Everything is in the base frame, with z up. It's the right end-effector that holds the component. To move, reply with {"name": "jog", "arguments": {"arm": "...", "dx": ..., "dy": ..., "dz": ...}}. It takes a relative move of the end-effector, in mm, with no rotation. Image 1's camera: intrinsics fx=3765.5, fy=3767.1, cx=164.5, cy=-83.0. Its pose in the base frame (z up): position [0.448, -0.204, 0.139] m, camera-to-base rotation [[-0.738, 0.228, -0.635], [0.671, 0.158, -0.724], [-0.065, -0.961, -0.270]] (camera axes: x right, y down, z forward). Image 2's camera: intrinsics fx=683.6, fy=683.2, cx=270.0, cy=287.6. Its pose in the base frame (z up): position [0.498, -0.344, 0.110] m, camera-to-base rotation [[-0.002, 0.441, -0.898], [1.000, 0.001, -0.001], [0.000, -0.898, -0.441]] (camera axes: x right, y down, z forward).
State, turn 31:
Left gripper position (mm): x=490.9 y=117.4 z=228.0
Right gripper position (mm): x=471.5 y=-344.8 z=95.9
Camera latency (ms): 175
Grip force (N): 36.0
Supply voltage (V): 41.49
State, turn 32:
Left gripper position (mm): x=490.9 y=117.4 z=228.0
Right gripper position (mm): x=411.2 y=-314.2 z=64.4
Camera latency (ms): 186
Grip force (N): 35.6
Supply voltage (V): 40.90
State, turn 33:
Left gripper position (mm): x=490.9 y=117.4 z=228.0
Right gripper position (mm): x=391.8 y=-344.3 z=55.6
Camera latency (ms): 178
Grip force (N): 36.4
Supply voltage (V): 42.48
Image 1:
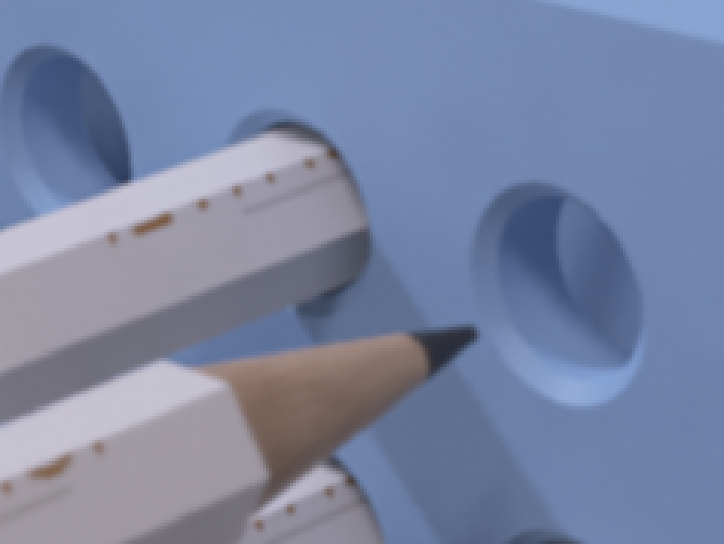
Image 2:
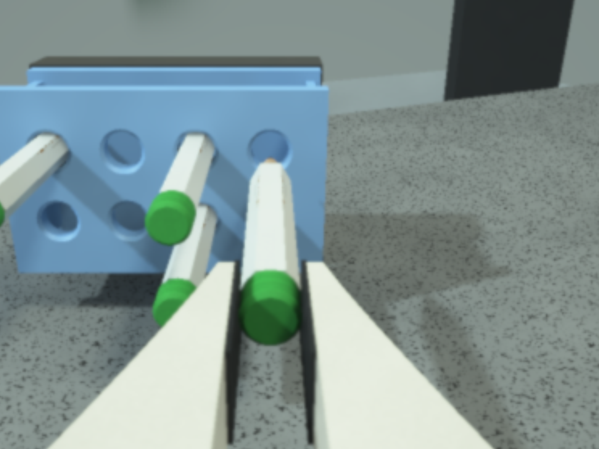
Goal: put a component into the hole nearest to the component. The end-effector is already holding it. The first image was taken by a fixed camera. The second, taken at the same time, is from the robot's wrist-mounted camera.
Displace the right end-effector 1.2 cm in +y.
{"name": "jog", "arguments": {"arm": "right", "dx": 0.0, "dy": 12.0, "dz": 0.0}}

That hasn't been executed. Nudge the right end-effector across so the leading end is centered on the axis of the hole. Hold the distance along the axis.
{"name": "jog", "arguments": {"arm": "right", "dx": 0.0, "dy": -0.2, "dz": 0.0}}
